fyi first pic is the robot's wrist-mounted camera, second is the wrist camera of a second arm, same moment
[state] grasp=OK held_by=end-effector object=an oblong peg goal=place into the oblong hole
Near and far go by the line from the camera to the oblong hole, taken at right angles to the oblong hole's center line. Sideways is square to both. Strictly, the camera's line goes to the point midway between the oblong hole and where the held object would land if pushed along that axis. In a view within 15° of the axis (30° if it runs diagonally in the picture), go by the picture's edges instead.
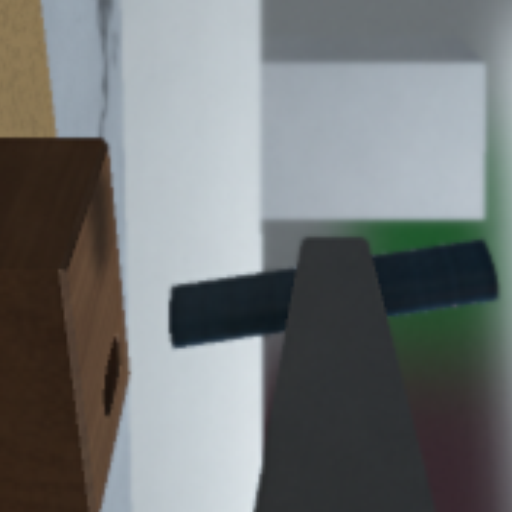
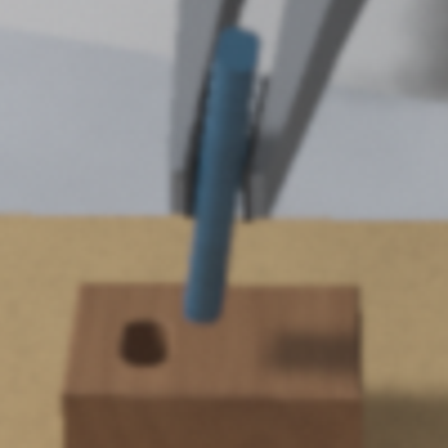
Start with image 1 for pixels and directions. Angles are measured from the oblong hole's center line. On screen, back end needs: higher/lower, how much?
Lower, 8°
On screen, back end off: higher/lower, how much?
Higher, 8°
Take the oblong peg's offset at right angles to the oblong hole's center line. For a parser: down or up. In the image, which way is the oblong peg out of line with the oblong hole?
up
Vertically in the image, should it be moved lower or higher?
Lower
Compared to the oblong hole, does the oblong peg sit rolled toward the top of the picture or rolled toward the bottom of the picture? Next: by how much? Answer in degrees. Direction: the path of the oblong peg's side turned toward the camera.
Up, 5°
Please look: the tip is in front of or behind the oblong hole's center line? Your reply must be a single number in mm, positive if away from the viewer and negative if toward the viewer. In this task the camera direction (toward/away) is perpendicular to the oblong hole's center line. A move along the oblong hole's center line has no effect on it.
-5
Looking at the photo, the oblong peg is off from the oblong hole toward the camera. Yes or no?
Yes
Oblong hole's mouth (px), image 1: (112, 373)
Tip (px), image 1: (172, 316)
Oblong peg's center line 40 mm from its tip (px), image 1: (444, 275)
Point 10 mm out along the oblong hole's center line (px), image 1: (180, 373)
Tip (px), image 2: (204, 302)
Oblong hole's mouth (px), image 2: (146, 342)
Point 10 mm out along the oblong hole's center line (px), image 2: (144, 289)
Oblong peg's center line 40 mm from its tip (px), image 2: (233, 89)
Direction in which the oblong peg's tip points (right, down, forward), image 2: [-0.13, 0.79, 0.60]
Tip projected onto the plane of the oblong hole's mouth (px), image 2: (205, 350)
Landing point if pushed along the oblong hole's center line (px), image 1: (109, 316)
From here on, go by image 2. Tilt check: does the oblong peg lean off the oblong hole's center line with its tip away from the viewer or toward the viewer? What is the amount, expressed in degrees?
Away, 5°
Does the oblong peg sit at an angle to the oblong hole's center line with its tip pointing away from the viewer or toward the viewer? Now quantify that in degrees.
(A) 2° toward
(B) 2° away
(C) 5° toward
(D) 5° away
D
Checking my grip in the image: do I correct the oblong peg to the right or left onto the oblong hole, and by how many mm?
Left, 9 mm
